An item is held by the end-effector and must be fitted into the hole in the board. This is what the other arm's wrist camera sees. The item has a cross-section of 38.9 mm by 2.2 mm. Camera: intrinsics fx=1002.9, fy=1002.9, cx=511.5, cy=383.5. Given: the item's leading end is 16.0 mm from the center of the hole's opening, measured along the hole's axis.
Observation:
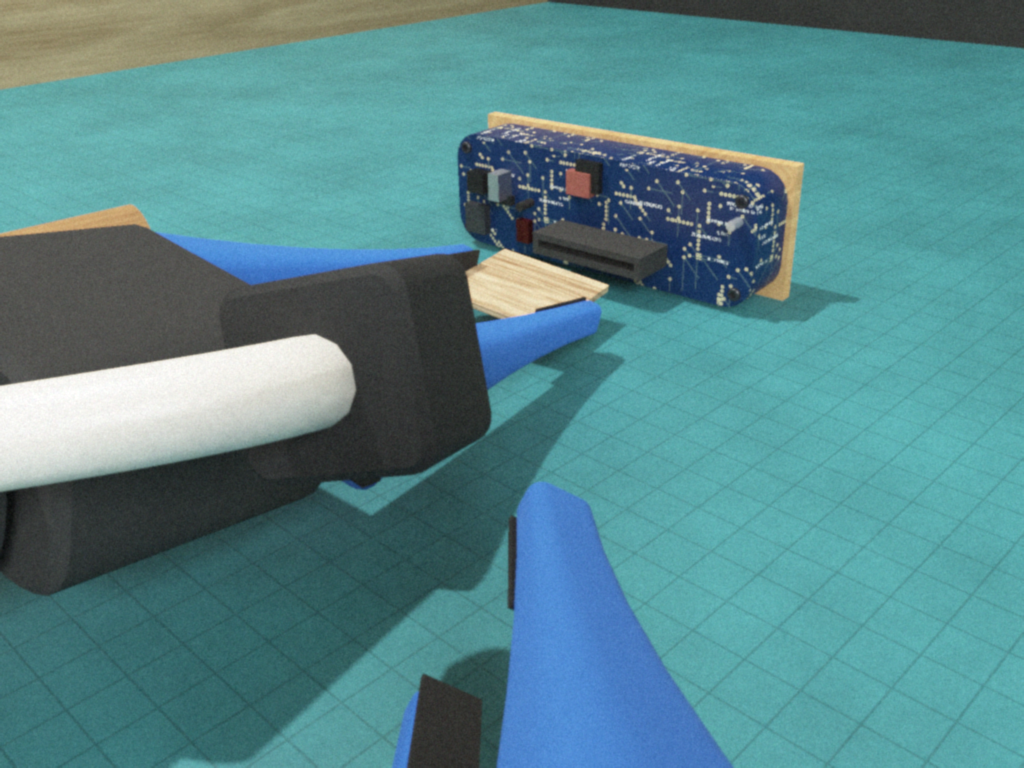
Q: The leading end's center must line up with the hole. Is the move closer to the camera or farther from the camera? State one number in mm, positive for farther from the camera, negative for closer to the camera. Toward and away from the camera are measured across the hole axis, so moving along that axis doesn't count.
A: 0.1

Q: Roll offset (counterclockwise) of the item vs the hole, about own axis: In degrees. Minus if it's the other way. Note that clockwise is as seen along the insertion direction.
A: -8

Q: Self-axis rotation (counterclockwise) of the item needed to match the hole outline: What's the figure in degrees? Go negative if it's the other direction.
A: 8

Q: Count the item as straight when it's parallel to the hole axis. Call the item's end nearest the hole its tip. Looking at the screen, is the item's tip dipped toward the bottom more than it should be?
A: No

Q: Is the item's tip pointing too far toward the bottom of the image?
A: No

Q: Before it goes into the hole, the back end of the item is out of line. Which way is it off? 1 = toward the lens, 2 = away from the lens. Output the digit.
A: 1
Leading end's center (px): (555, 269)
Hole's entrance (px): (584, 255)
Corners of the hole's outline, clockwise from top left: (537, 239), (634, 264), (633, 272), (537, 247)
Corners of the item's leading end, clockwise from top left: (505, 248), (608, 285), (607, 291), (504, 254)
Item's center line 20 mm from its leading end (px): (523, 290)
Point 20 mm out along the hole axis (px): (547, 273)
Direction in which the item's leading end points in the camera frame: [0.53, -0.41, 0.74]
